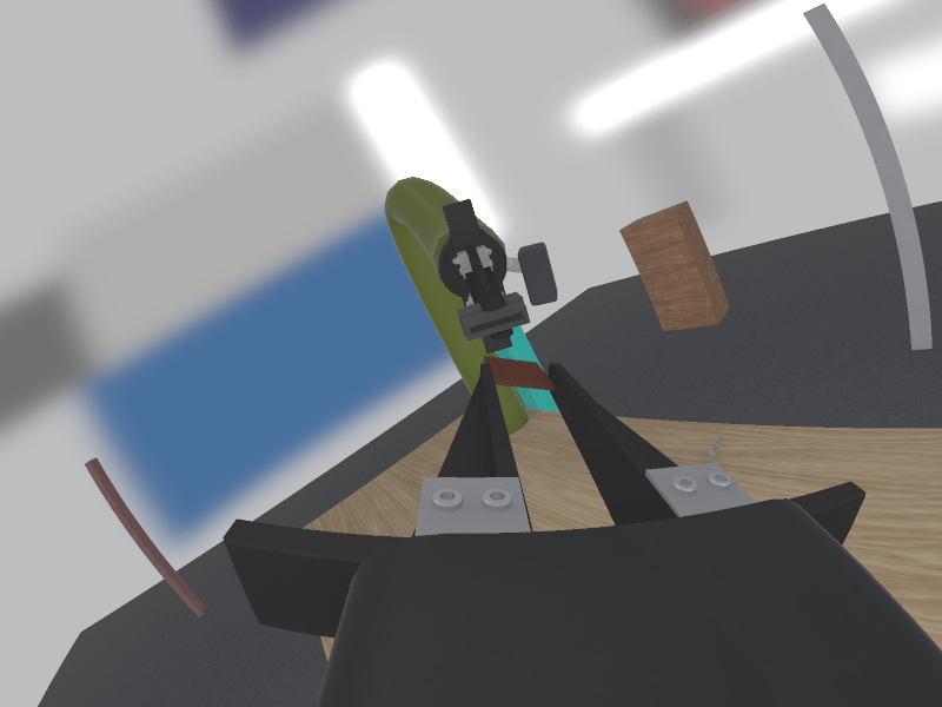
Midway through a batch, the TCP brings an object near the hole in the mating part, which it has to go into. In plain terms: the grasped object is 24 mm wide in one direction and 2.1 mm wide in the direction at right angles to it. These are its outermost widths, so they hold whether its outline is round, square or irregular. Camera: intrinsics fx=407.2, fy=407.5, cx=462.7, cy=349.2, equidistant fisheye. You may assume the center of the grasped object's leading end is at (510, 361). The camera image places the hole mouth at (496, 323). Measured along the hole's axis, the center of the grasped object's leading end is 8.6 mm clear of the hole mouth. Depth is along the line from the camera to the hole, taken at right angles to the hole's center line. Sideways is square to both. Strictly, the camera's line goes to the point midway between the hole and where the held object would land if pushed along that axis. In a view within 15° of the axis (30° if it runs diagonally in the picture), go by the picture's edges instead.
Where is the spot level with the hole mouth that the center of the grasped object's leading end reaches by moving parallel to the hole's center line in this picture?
(507, 355)
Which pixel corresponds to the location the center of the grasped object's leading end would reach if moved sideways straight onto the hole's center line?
(498, 327)
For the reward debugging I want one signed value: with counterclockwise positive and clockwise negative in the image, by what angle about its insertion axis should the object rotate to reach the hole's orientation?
25°
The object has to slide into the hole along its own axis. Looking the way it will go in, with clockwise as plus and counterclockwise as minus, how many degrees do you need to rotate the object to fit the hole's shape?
-25°
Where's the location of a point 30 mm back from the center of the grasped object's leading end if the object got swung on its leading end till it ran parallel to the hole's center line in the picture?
(520, 384)
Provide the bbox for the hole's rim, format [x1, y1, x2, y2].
[470, 313, 523, 334]
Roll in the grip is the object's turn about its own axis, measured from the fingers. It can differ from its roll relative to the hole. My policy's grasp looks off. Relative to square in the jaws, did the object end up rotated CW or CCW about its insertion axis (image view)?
CW
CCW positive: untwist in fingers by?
+8°
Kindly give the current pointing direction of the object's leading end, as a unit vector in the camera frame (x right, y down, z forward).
[-0.06, -0.25, 0.97]
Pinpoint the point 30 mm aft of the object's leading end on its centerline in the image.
(523, 383)
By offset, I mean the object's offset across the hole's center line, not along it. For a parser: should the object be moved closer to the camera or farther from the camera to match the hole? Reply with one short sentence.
It should be moved closer to the camera.
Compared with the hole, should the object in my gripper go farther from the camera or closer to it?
It should go closer to the camera.
